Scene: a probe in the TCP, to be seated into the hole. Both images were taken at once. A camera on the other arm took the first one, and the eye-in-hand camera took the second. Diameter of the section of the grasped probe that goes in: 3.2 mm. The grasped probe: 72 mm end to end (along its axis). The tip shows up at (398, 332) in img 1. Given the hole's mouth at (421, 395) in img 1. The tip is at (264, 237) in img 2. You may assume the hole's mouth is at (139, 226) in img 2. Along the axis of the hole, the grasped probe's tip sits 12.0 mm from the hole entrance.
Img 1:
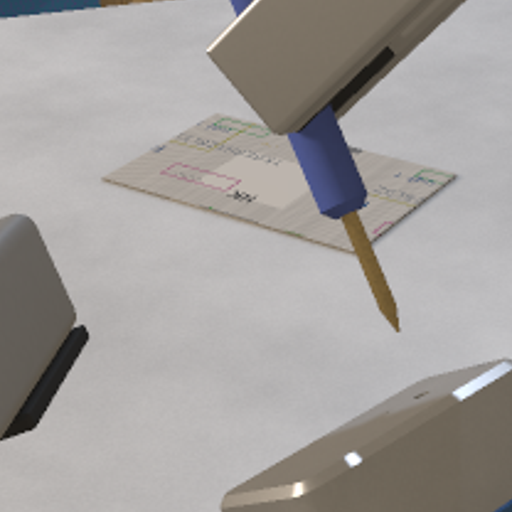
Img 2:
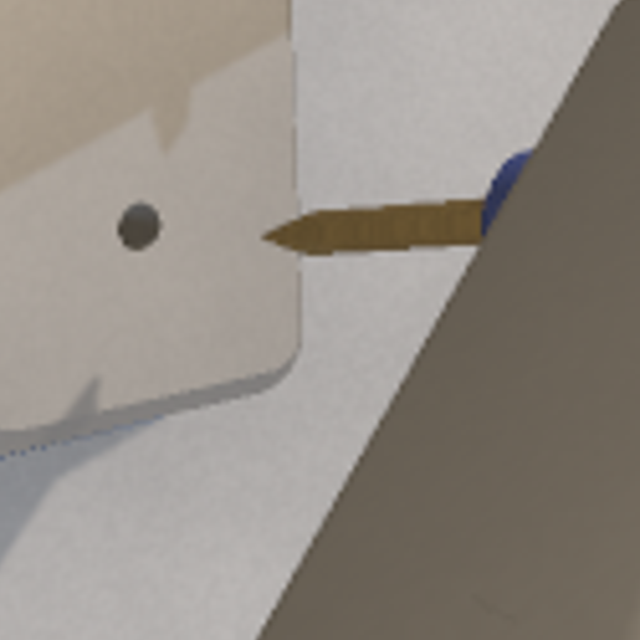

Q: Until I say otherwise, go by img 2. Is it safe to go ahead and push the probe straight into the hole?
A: No. Tilt the probe's back end 3 degrees up in the image and 2 degrees closer to the camera, pivoting on its tip. Shift the probe 2.2 mm up in the image and 1.4 mm closer to the camera. Then guide it straight in.
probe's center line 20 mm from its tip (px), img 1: (356, 231)
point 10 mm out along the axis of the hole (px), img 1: (399, 345)
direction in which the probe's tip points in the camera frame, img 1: [0.39, 0.92, 0.02]
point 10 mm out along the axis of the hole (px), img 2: (229, 212)
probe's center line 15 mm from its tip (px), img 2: (416, 226)
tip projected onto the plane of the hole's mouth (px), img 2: (156, 253)
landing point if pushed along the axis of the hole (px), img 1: (425, 391)

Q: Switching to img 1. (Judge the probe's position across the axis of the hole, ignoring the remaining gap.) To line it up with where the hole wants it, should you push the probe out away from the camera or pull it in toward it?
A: Pull in

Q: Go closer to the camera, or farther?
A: Closer.
